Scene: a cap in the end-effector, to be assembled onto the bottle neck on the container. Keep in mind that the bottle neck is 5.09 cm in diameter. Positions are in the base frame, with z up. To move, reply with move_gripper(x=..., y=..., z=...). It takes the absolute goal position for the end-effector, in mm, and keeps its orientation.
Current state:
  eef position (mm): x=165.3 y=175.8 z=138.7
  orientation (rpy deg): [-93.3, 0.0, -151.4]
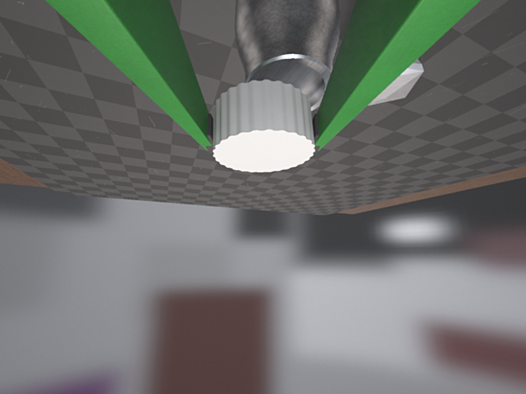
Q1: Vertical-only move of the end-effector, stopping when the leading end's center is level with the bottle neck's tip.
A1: move_gripper(x=165.3, y=175.8, z=127.3)
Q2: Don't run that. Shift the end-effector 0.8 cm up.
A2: move_gripper(x=165.3, y=175.8, z=146.7)
